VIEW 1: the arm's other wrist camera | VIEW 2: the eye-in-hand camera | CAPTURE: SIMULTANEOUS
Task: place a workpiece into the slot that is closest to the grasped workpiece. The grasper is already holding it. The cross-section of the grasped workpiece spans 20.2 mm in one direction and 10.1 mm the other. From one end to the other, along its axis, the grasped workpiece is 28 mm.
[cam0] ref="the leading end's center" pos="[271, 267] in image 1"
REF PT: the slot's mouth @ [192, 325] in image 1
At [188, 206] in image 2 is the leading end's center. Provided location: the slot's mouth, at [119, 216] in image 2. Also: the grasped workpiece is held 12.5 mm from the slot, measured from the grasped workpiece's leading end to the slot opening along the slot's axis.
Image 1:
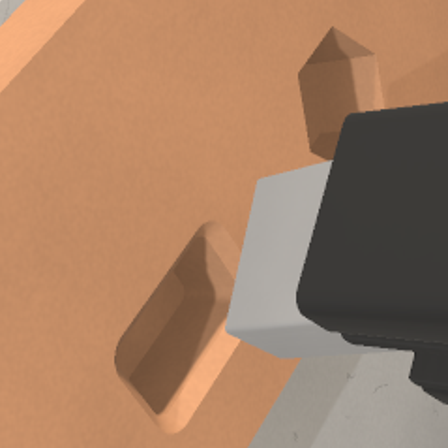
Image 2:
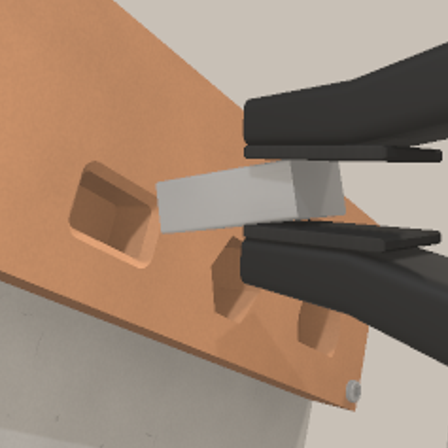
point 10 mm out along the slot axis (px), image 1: [251, 329]
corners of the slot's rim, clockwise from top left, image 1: [212, 230], [256, 295], [172, 423], [122, 358]
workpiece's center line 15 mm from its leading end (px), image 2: [253, 197]
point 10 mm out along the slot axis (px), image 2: [155, 218]
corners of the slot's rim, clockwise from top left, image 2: [91, 168], [159, 208], [145, 261], [73, 225]
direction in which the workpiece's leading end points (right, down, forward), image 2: [-0.74, 0.17, 0.65]
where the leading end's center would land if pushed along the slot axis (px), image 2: [143, 205]
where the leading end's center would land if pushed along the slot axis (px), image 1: [197, 266]
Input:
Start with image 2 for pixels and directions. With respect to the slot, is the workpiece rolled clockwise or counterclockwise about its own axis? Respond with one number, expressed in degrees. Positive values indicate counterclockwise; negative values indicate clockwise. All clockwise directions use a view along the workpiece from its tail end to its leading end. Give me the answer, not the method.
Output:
22.7
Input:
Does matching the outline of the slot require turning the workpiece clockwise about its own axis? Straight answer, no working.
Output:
yes
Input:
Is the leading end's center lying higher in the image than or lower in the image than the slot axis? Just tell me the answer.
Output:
higher
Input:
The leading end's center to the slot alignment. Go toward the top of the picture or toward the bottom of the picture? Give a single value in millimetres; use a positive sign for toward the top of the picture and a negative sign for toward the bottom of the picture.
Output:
-3
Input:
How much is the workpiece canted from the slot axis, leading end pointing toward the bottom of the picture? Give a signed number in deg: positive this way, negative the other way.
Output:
8.5
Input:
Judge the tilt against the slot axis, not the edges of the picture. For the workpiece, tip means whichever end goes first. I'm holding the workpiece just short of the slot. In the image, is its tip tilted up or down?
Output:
Down
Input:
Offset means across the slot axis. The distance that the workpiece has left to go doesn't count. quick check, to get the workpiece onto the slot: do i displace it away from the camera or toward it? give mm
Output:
toward the camera, 7 mm
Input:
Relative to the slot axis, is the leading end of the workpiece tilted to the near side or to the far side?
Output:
near side
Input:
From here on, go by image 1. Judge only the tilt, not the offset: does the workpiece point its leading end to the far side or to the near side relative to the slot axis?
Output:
far side
